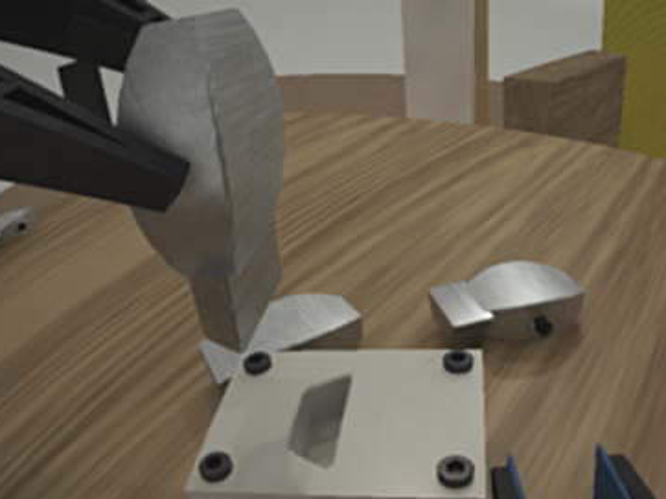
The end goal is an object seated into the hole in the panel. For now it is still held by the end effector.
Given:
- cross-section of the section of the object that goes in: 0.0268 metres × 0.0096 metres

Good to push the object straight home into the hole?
No. Tilt the object's tail end 2.5° left, pivoting on its lower end. Move the object 9.5 mm right and 3.9 mm towards the camera. Then slide it straight in.
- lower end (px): (241, 312)
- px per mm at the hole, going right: 4.8
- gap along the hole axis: 26.4 mm
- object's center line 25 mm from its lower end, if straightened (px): (210, 186)
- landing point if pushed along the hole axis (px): (271, 417)
